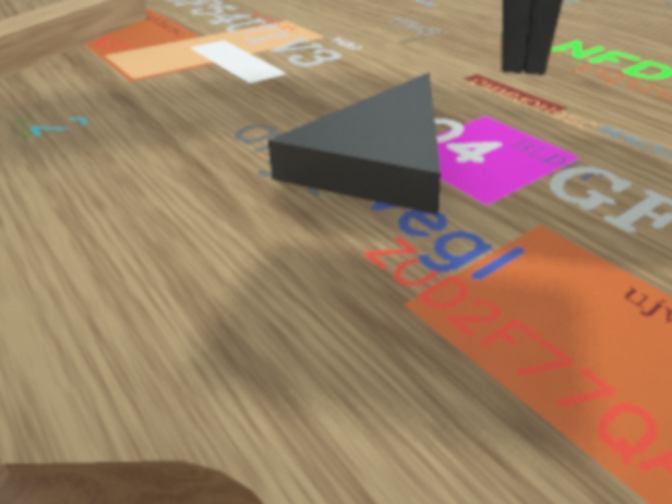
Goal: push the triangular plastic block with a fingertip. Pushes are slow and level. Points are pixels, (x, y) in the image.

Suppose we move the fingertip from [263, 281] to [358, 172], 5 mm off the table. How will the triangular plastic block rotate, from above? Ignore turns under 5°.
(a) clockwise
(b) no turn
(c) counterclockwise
b
